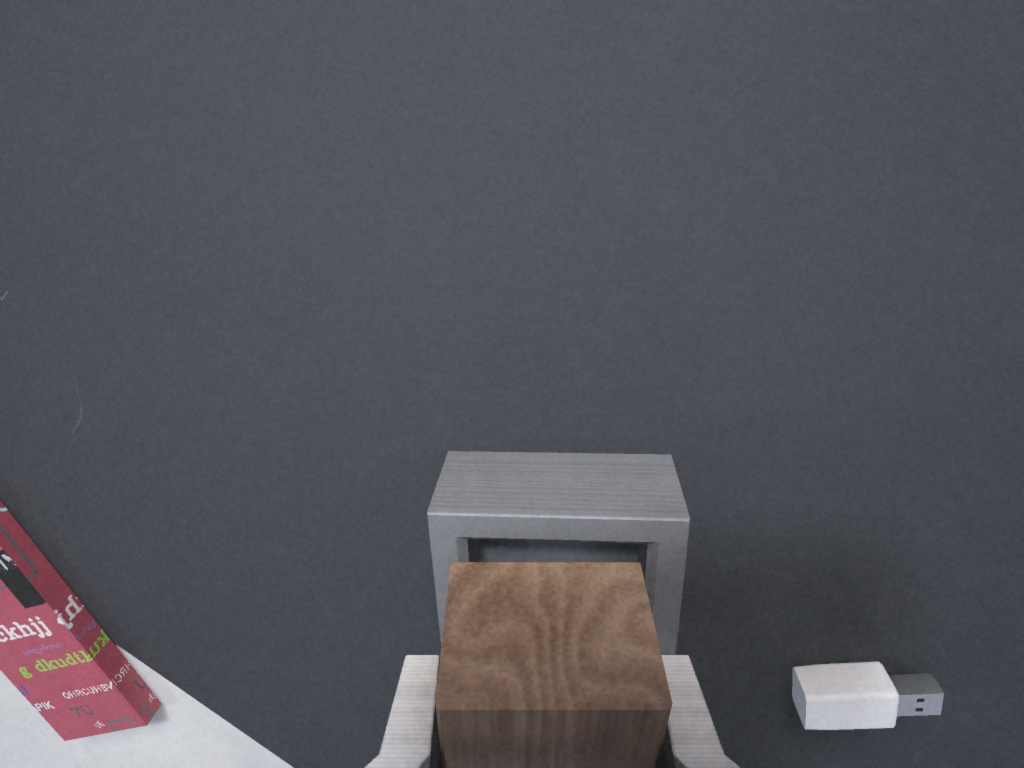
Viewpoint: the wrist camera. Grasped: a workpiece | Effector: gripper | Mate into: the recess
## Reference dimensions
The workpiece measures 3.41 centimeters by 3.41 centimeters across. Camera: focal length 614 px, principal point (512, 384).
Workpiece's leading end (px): (542, 620)
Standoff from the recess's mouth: 14 mm
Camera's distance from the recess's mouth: 14.8 cm
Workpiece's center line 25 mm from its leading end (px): (549, 753)
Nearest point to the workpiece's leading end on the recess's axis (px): (555, 668)
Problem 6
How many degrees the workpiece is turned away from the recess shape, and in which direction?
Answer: 2° clockwise
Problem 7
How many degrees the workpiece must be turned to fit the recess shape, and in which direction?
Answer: 2° counterclockwise
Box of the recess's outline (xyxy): [465, 544, 648, 681]
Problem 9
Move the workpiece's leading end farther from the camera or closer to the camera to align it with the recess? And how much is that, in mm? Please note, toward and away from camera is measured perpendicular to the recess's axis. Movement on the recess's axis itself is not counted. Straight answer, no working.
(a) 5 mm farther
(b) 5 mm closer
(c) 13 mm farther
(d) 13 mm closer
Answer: c
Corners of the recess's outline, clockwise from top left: (465, 544), (648, 549), (638, 681), (475, 673)
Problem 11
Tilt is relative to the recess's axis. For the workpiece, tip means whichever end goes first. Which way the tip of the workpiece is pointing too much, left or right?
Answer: It points too much to the left.
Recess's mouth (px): (556, 616)
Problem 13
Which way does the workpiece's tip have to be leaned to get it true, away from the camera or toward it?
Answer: Away
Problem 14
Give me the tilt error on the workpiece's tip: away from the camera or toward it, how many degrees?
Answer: Toward the camera, 8°
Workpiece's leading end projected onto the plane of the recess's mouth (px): (545, 571)
